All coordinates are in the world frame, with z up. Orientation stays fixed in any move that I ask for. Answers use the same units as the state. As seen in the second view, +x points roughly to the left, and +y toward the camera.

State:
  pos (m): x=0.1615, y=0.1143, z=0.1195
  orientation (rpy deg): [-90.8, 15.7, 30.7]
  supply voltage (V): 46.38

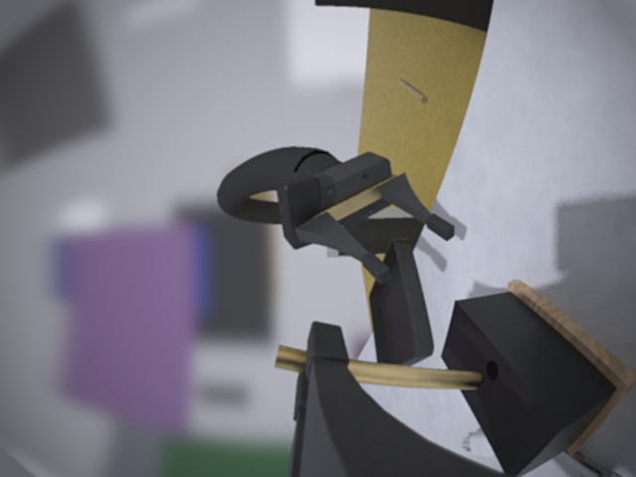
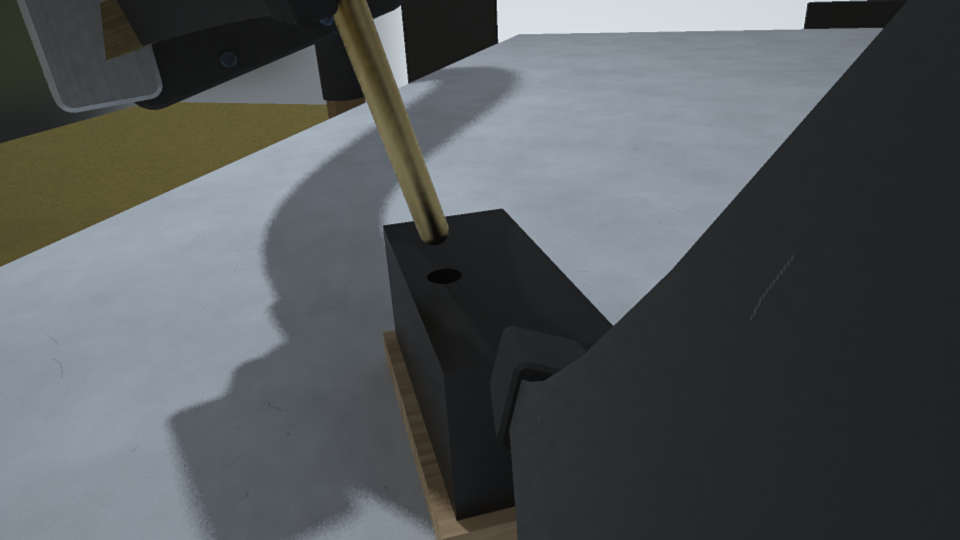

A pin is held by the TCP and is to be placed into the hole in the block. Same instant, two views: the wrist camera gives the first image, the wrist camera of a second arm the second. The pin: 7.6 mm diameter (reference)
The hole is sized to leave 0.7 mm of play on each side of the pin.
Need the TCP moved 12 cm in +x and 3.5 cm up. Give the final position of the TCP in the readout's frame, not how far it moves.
x=0.2815, y=0.1143, z=0.1545
